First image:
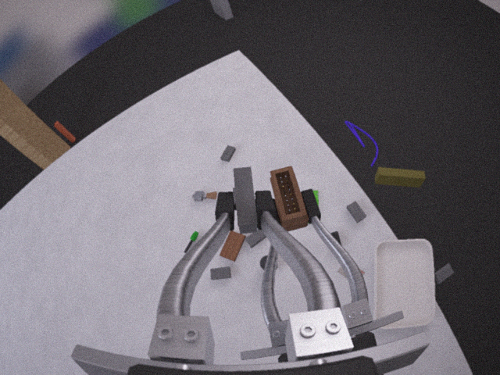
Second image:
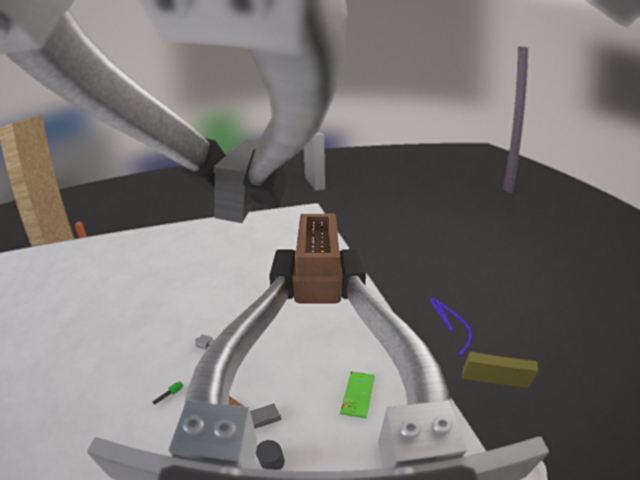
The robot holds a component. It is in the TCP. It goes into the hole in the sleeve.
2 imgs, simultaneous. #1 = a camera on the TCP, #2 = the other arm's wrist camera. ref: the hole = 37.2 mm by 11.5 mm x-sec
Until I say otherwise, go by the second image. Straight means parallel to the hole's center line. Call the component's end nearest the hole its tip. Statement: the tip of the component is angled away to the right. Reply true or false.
false
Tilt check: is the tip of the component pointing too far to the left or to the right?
left
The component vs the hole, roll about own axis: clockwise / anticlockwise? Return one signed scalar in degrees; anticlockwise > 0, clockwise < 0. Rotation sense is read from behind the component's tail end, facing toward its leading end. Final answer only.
-5
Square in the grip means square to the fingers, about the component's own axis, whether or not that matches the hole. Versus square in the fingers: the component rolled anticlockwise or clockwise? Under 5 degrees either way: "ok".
ok
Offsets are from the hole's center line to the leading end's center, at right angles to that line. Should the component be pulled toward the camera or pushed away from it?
pushed
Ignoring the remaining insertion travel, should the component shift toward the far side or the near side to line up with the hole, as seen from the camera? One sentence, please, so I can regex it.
It should shift toward the far side.
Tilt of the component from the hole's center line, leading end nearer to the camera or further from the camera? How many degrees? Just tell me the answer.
5 degrees further
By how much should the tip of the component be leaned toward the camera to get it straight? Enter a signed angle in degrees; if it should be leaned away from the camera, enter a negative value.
5°
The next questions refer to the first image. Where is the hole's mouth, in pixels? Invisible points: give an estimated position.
(287, 191)
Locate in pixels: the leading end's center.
(246, 207)
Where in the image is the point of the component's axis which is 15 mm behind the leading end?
(245, 198)
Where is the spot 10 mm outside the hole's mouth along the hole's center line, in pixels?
(286, 185)
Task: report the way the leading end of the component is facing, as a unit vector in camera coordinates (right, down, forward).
[0.03, 0.47, 0.88]
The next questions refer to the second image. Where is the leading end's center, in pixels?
(242, 200)
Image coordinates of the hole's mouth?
(317, 232)
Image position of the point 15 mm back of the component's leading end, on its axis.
(244, 166)
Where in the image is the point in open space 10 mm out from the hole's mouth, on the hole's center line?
(317, 213)
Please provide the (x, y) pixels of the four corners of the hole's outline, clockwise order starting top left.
(306, 216), (328, 216), (331, 253), (304, 253)
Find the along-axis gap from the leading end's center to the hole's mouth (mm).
22.9
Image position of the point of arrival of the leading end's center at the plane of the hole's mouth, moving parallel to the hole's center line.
(247, 248)
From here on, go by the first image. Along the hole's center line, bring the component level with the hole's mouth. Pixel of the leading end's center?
(252, 219)
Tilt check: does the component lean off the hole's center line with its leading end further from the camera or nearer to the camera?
further
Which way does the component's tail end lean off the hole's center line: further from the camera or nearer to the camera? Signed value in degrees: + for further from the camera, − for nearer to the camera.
-4
